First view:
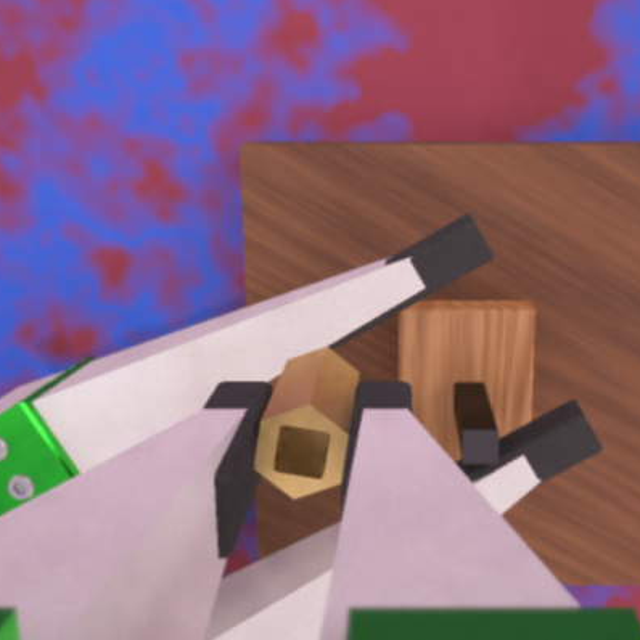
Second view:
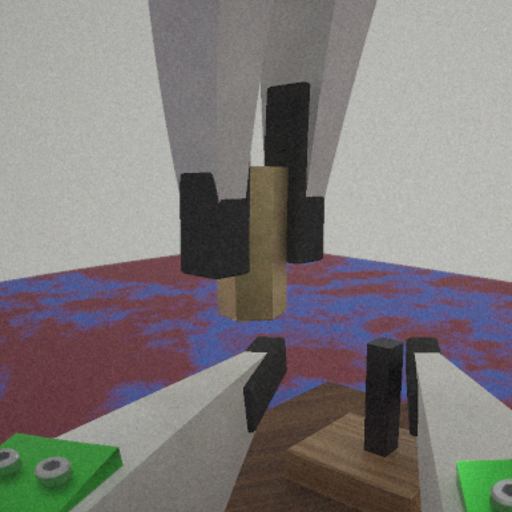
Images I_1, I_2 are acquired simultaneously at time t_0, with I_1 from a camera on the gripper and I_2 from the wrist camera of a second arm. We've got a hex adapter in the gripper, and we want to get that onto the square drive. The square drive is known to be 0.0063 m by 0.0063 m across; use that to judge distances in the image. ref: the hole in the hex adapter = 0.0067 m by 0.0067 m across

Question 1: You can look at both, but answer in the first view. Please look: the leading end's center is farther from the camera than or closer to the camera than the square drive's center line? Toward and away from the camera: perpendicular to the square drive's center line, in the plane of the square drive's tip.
closer

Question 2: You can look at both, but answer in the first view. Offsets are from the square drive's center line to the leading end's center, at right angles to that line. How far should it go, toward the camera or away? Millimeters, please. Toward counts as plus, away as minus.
-14.9 mm

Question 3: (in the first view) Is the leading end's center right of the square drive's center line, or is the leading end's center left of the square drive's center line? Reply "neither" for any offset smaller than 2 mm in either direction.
left

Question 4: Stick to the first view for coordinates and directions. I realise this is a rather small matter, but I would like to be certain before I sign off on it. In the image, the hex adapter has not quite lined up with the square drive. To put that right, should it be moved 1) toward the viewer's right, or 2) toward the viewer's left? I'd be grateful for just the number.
1

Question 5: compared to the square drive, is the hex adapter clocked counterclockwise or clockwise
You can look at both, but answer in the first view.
clockwise

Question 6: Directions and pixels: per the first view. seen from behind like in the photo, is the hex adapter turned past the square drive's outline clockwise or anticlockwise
clockwise
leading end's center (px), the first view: [320, 385]
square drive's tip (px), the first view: [480, 447]
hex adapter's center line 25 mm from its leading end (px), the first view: [304, 443]
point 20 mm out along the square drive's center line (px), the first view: [491, 496]
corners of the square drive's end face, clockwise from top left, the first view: [462, 430], [499, 430], [498, 464], [462, 464]
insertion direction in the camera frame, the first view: [0.00, -0.25, 0.97]
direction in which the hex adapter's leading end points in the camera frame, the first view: [0.00, -0.25, 0.97]
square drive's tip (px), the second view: [385, 342]
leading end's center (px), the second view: [252, 313]
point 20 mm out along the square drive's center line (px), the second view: [389, 254]
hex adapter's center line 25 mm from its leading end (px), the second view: [252, 184]
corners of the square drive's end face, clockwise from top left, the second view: [366, 343], [381, 336], [404, 342], [390, 349]
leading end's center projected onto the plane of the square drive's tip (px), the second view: [253, 360]
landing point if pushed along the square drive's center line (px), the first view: [325, 367]

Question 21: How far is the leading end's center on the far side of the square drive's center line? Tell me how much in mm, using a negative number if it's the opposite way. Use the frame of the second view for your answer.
-12.5

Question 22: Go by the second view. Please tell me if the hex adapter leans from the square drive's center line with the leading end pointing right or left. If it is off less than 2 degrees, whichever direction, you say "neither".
neither

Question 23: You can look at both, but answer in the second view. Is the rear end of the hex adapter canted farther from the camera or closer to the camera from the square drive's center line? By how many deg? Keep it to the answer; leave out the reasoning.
0.0 degrees
